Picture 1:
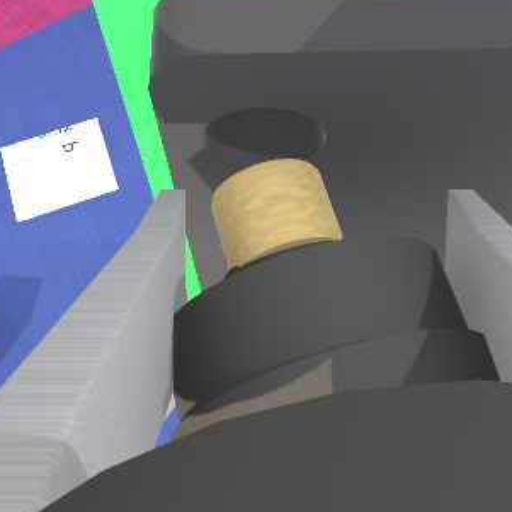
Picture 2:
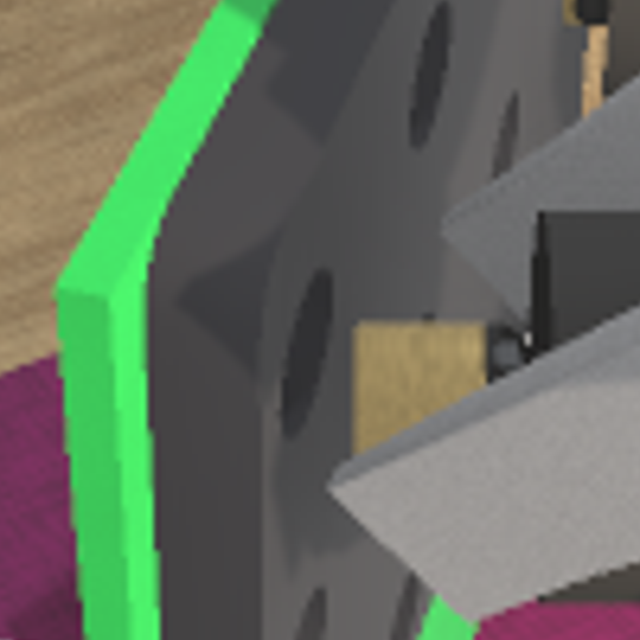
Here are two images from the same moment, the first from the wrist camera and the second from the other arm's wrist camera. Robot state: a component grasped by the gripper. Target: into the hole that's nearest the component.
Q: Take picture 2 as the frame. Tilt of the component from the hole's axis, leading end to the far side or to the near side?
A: Near side

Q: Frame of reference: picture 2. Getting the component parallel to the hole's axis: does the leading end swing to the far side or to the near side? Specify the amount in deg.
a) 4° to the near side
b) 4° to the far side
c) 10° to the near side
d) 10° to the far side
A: d

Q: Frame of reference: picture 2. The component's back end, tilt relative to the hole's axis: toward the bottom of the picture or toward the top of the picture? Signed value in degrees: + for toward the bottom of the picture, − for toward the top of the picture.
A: -12

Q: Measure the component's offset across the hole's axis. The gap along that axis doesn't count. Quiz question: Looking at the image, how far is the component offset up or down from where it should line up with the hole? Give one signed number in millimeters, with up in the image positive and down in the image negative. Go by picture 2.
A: -4.6 mm

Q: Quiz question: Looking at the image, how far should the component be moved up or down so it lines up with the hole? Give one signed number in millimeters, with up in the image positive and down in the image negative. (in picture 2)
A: +4.6 mm

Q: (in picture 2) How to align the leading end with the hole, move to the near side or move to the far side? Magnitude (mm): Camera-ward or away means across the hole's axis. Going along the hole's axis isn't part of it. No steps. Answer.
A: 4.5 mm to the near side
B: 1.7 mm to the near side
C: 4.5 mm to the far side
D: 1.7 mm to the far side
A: A

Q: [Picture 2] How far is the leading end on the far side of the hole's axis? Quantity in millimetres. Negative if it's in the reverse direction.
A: +4.5
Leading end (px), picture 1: (264, 188)
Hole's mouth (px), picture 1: (263, 139)
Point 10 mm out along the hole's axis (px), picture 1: (264, 196)
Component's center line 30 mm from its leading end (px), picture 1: (321, 366)
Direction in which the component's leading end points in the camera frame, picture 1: [-0.27, -0.80, 0.53]
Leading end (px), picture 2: (354, 406)
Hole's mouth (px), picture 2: (307, 353)
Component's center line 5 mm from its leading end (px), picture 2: (400, 406)
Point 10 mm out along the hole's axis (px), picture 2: (395, 372)
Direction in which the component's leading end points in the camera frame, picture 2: [-1.00, 0.00, 0.03]
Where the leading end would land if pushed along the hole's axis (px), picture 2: (306, 396)
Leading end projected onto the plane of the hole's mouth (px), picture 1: (264, 157)

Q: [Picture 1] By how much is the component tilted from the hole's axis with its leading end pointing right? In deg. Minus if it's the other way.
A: -16
